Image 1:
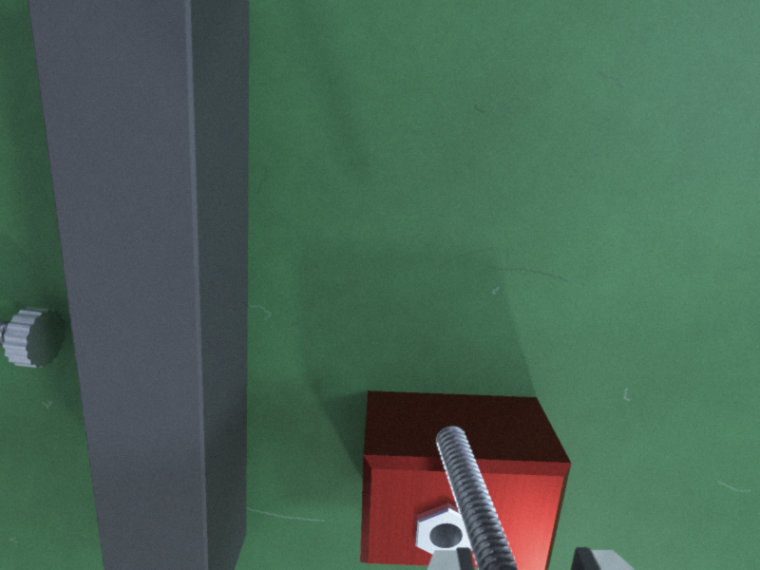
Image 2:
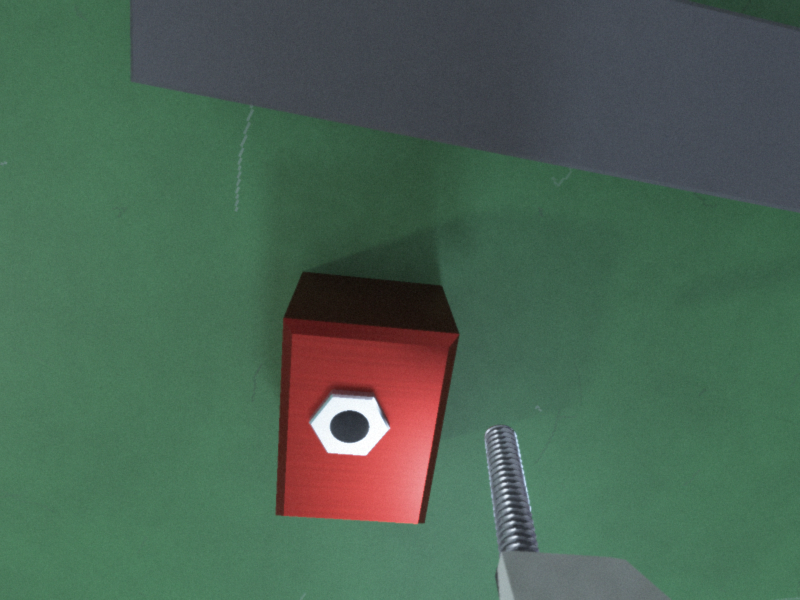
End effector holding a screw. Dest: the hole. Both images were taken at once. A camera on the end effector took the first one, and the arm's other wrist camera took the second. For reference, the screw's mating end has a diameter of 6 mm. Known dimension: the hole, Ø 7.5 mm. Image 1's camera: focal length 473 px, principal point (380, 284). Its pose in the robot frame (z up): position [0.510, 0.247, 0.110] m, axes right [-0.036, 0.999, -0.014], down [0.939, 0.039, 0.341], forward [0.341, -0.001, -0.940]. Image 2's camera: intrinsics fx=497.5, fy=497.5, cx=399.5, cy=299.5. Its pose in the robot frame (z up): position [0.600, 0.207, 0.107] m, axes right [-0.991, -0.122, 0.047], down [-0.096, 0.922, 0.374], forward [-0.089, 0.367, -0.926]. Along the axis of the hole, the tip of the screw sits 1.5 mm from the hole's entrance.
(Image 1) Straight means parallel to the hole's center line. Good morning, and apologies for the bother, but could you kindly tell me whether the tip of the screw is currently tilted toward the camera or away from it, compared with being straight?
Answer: Toward
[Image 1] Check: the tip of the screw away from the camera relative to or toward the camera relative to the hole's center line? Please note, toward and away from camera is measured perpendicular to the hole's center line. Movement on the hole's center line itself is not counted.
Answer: toward
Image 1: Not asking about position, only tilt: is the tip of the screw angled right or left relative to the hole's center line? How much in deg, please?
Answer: 7° left
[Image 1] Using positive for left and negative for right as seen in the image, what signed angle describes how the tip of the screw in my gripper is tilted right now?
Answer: 7°
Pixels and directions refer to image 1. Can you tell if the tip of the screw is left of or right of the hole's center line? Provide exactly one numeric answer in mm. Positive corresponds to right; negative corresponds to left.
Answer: 4.2
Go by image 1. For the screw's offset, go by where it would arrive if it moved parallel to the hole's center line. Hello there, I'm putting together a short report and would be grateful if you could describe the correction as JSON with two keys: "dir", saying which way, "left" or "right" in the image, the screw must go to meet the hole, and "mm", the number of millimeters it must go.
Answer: {"dir": "left", "mm": 4.2}
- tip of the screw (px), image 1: (449, 436)
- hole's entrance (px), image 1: (446, 535)
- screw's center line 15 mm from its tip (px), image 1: (472, 498)
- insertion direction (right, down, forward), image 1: [0.01, -0.34, 0.94]
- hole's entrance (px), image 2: (349, 426)
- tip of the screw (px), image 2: (499, 435)
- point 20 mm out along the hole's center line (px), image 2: (343, 508)
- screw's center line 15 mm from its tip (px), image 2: (510, 502)
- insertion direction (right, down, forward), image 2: [-0.05, -0.37, 0.93]
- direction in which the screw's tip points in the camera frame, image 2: [0.06, -0.49, 0.87]
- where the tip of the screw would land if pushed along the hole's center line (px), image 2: (498, 430)
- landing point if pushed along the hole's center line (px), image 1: (448, 431)
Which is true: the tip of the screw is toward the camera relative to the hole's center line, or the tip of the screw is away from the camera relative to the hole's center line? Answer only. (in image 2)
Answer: away
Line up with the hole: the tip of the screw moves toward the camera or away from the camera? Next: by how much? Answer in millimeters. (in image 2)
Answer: 5.7 mm toward
